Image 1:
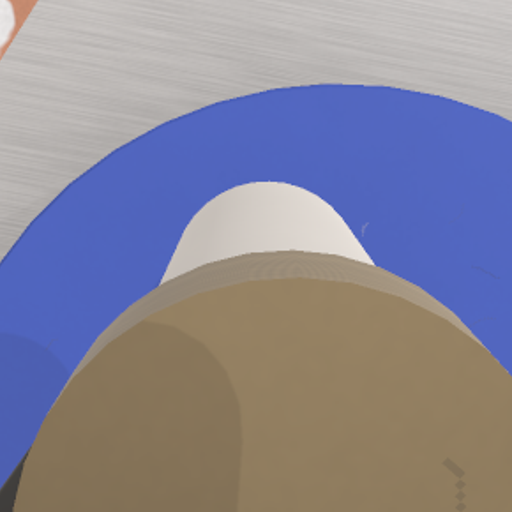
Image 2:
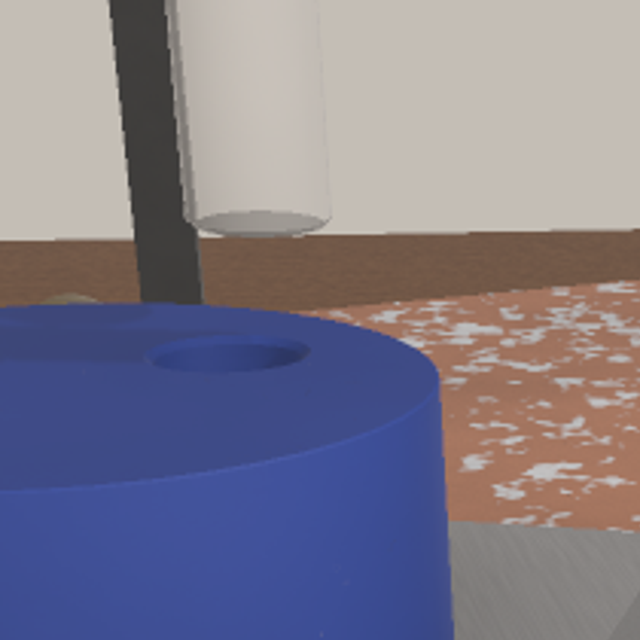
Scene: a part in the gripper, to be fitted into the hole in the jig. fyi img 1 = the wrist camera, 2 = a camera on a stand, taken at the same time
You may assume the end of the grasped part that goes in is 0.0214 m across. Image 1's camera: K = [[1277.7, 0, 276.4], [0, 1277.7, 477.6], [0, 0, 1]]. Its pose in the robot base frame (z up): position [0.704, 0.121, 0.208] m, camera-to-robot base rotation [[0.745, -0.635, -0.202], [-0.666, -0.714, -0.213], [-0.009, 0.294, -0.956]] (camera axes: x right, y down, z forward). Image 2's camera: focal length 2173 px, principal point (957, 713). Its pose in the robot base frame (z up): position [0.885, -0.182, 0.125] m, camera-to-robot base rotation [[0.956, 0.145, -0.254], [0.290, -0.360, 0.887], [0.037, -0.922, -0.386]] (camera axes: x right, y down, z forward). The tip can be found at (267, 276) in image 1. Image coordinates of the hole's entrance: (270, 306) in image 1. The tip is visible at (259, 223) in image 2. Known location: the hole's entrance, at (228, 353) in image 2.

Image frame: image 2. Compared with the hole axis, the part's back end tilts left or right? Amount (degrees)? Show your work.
Tip at (259, 223)
30 mm back along its center line: (244, 18)
If it were straight, that would be at (242, 17)
The difference has a component of 1.8 px right
At about 7.15 px/mm, that's 1.8 / 7.15 = 0.3 mm
Its back end leans asin(0.3 / 30) = 1° that way, so its tip points left
So: right, 1 deg
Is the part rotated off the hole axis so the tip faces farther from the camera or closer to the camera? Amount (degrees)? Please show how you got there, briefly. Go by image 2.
If it were straight, the part would be seen about 80° from end-on
It's seen about 78° from end-on
Its back end leans 80 - 78 = 2° closer to the camera, so its tip points farther from the camera
So: farther, 2 deg
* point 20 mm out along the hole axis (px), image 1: (268, 334)
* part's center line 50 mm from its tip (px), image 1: (275, 369)
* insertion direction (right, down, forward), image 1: [0.01, -0.29, 0.96]
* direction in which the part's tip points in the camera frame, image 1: [-0.02, -0.29, 0.96]
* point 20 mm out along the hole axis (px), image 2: (215, 222)
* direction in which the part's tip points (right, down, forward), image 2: [-0.05, 0.91, 0.41]
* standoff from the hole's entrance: 19.4 mm
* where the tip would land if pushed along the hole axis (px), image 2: (270, 349)
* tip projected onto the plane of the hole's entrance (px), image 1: (269, 255)
